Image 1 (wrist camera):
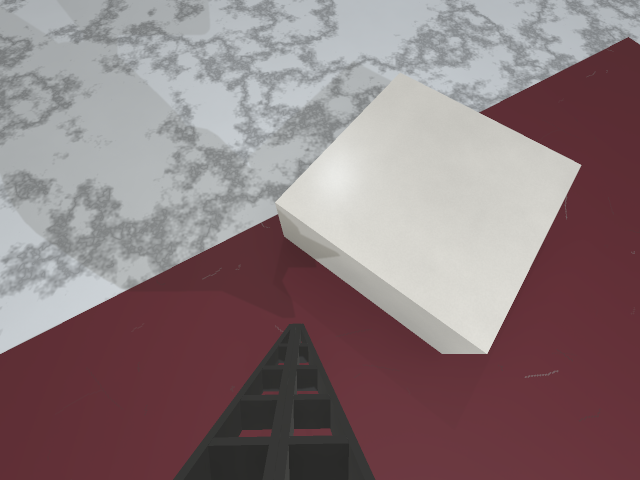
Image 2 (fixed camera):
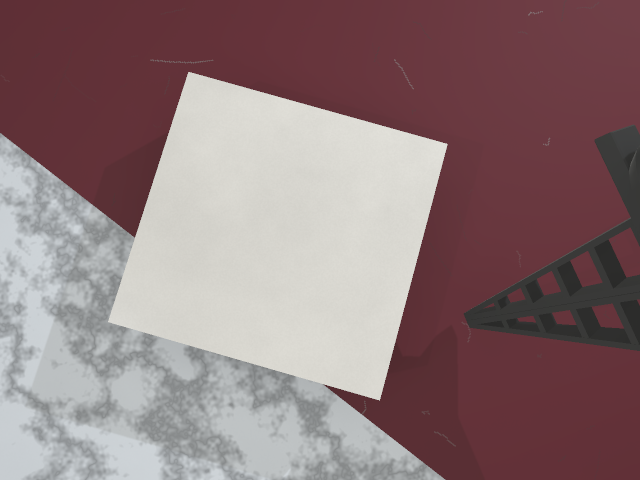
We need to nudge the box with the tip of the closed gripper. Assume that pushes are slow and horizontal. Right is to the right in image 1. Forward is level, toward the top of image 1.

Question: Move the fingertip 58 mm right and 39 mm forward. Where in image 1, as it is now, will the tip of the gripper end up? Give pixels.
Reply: [398, 258]

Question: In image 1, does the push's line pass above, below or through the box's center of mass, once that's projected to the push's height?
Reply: Below it

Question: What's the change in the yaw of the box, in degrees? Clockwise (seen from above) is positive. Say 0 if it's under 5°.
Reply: -9

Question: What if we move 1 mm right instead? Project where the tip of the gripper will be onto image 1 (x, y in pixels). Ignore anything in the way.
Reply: [299, 329]

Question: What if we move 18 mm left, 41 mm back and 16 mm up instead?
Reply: [248, 428]

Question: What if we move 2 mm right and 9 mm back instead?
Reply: [299, 348]

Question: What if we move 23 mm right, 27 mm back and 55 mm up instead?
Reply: [357, 407]

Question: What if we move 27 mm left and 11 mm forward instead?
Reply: [246, 307]
